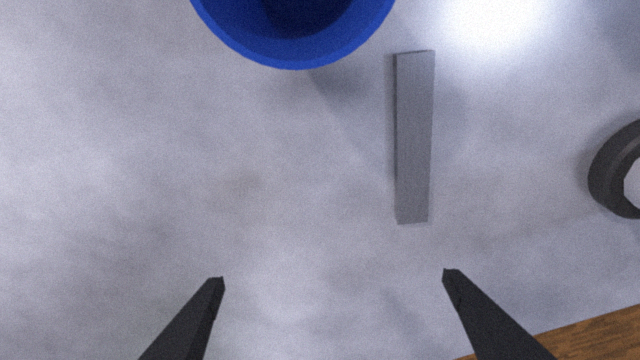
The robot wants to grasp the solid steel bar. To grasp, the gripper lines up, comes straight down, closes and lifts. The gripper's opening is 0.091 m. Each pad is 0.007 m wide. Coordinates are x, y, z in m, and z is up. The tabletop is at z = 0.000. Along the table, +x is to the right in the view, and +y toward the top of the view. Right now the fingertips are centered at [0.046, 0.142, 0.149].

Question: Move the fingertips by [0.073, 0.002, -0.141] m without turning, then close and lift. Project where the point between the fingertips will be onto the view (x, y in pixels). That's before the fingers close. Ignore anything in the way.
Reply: [415, 150]

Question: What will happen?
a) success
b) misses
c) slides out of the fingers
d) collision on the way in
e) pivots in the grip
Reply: a
